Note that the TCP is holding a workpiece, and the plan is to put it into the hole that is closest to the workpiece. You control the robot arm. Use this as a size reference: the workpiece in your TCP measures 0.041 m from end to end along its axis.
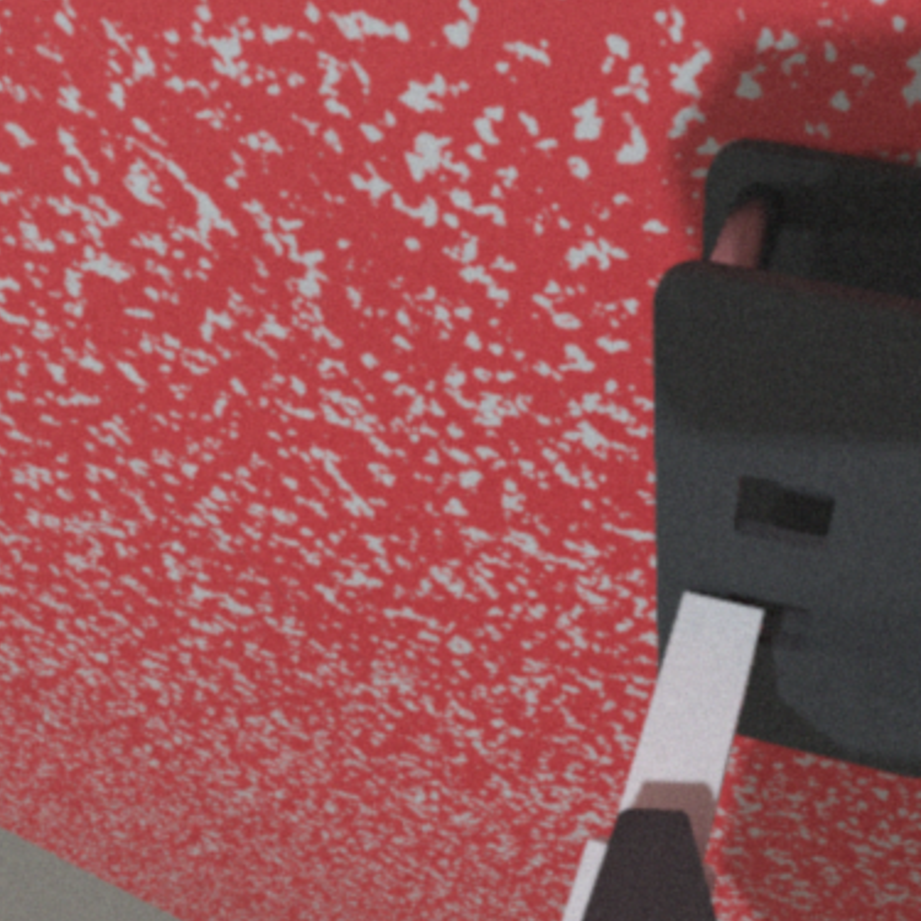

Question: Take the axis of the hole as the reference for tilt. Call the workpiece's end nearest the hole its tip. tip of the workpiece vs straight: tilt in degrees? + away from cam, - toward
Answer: -3°
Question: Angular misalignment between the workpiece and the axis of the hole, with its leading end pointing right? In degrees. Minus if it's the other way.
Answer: -1
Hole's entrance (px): (766, 623)
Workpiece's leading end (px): (721, 621)
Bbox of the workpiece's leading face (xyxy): [683, 592, 762, 647]
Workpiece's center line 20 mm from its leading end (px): (676, 786)
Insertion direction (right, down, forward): [0.24, -0.77, 0.59]
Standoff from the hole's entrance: 1.5 mm
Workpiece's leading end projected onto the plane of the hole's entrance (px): (724, 609)
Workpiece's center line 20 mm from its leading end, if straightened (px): (674, 782)
